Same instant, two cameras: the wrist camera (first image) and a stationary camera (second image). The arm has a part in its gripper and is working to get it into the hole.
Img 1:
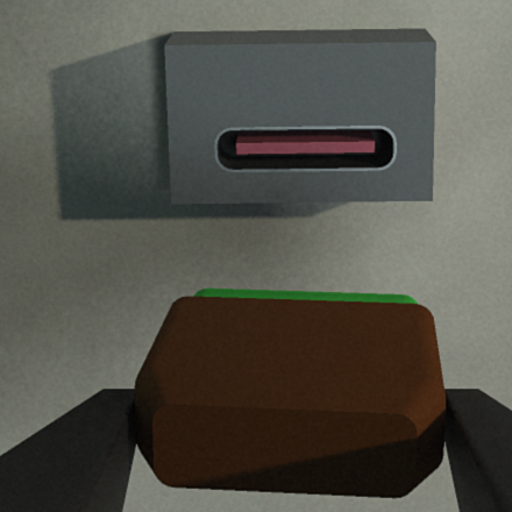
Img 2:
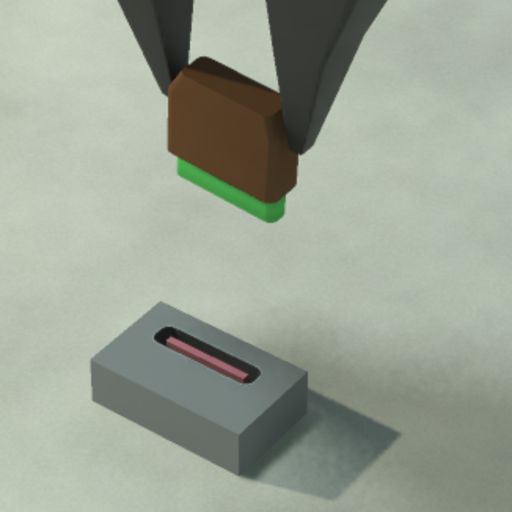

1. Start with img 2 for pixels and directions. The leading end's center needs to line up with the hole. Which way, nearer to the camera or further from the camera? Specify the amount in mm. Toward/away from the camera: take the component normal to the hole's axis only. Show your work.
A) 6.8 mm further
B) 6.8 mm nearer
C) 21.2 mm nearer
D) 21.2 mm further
Img 2: leading end at (230, 192), hole at (206, 355)
Img 1: leading end at (304, 314), hole at (305, 149)
Let g be the gap along the axis, d the offset away from img 2's camera, and s the offset to the right in img 2
s ≈ 6.3 mm
In img 2 it looks 39.1 mm out along the axis: 0.76 g + 0.65 d = 39.1
In img 1 it looks -1.2 mm across the axis (right is positive): 0.58 d - 0.82 s = -1.2
Solving: g = 45.6 mm, d = 6.8 mm
=> B
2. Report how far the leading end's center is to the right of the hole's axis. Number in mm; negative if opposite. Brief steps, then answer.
Leading end at (230, 192), hole at (206, 355)
Gap along the axis ≈ 45.9 mm
Pushed straight in, it lands at (231, 337)
Its miss has a component of 24.8 px to the right
Scale that way ≈ 3.97 px/mm
Offset = 24.8 / 3.97 = 6.2 mm
=> +6.2
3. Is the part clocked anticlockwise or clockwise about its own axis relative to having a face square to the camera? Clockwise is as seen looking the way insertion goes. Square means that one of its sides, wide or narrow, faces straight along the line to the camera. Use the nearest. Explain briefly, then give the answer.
Across its leading end, its midline runs from (180, 166) to (280, 219)
Square to the camera, that would run from (167, 189) to (293, 195)
So it's rolled about 36° clockwise
=> clockwise
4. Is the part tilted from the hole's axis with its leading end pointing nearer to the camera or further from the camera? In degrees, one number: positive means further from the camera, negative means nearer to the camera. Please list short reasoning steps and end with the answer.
If it were straight, the part would be seen about 53° from end-on
It's seen about 49° from end-on
Its tail end leans 53 - 49 = 4° nearer to the camera, so its leading end points further from the camera
=> +4
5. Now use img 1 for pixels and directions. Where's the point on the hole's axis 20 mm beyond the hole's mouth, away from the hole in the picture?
(307, 185)
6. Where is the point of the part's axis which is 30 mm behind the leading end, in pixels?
(285, 435)
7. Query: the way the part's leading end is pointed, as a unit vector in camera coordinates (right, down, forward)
[0.08, -0.20, 0.98]
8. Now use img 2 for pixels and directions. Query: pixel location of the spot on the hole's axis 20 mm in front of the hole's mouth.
(205, 293)
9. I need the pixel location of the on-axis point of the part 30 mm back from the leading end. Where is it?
(234, 95)
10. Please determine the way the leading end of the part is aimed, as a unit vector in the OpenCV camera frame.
[-0.01, 0.74, 0.68]
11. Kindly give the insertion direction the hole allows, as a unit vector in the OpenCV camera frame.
[0.03, 0.78, 0.62]
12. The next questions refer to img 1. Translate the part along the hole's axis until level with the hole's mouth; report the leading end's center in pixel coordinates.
(301, 198)
